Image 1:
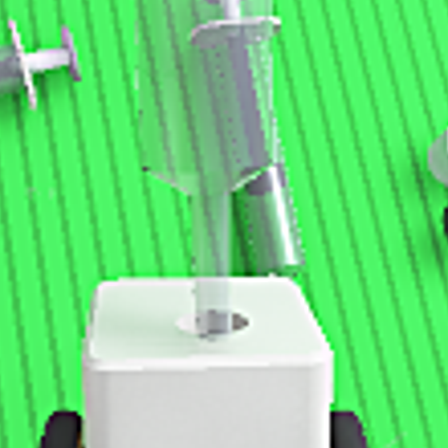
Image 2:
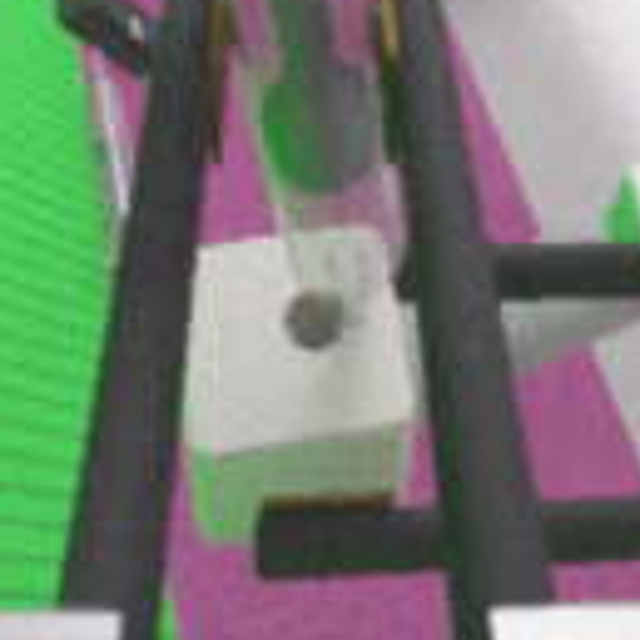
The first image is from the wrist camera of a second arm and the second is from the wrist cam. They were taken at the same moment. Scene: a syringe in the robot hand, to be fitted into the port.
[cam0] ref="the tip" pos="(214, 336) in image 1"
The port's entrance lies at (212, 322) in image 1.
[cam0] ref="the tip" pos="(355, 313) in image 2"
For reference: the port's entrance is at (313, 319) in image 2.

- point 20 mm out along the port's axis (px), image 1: (211, 153)
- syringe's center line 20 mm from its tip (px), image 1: (207, 157)
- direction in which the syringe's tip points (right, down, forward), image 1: [0.04, 0.99, 0.12]
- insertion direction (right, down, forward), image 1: [0.01, 0.97, 0.22]
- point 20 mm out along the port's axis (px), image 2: (314, 243)
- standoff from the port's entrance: 0 mm
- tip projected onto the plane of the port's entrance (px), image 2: (355, 314)
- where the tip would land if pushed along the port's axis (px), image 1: (214, 339)
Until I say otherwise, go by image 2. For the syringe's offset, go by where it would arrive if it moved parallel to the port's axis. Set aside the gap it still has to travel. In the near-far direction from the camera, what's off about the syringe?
It's too far from the camera.
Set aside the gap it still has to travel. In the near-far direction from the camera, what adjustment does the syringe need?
Move it nearer the camera.
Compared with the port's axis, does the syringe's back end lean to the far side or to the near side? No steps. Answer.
near side
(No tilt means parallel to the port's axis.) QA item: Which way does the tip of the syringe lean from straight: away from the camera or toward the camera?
The tip leans 2.5° away from the camera.
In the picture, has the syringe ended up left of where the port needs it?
No
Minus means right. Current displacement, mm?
-6 mm
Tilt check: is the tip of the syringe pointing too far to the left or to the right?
right
